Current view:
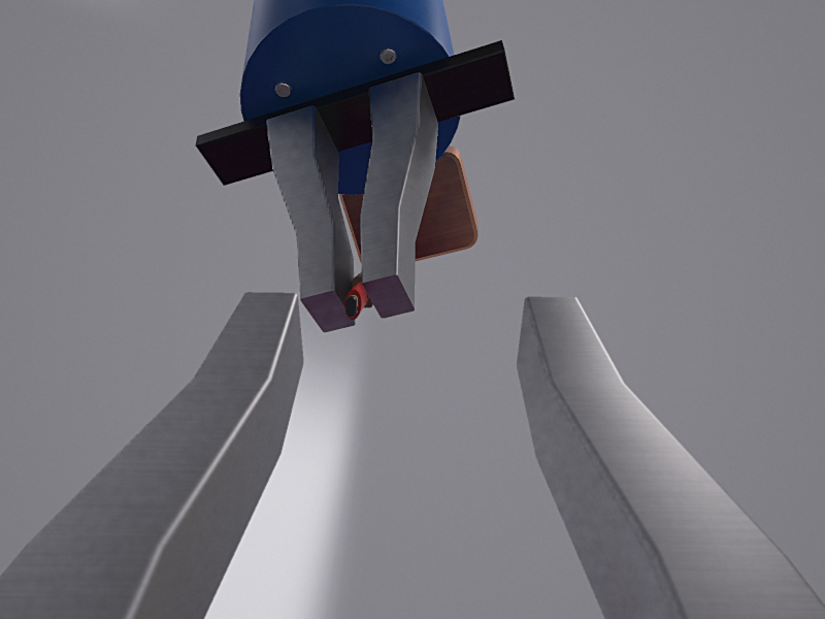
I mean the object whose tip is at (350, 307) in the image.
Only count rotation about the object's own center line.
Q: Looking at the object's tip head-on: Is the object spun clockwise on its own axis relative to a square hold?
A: Yes

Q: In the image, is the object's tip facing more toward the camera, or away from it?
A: Toward

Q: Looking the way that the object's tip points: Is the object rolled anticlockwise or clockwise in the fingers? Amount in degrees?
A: Anticlockwise, 18°
